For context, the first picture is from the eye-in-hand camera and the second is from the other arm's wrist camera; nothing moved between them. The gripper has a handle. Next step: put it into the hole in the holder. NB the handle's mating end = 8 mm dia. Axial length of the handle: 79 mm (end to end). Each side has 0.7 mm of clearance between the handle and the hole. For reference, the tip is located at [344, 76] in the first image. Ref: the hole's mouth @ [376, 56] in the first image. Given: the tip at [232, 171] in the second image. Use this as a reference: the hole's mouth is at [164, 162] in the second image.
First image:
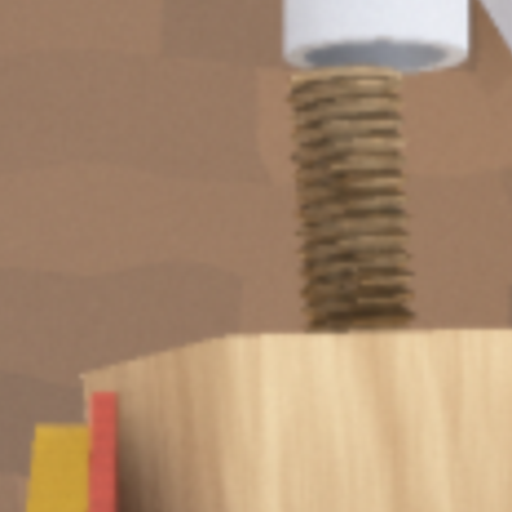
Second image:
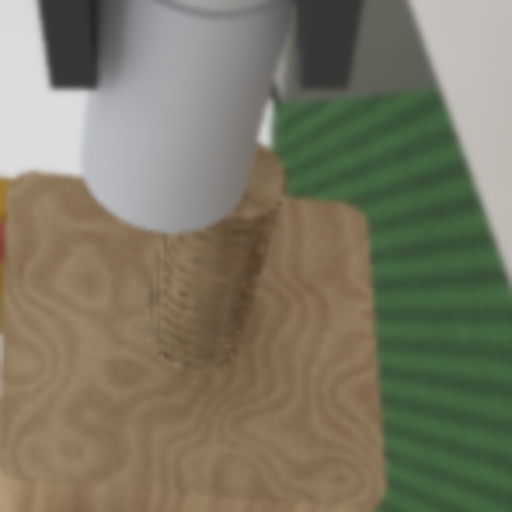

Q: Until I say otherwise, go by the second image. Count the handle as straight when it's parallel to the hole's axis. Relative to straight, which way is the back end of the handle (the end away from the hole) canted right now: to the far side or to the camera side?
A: Camera side
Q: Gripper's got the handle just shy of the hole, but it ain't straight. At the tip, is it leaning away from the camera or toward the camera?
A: Away
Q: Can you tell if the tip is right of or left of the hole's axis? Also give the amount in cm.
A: Right, 0.48 cm
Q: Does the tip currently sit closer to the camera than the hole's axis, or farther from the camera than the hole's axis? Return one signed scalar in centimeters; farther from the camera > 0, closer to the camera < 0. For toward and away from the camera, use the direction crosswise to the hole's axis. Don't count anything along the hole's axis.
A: 0.10
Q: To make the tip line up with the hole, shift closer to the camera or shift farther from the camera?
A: Closer
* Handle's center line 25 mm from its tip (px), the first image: [366, 454]
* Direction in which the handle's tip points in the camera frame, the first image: [-0.05, -1.00, 0.08]
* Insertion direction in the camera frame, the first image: [0.00, -1.00, 0.08]
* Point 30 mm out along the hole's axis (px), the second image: [118, 396]
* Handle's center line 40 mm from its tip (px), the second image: [154, 479]
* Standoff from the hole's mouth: 0.03 cm
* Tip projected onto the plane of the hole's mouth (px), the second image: [233, 167]
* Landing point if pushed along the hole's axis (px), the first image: [344, 71]
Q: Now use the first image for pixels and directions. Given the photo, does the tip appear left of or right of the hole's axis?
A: Left
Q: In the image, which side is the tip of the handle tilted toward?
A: Left
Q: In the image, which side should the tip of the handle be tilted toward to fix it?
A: Right
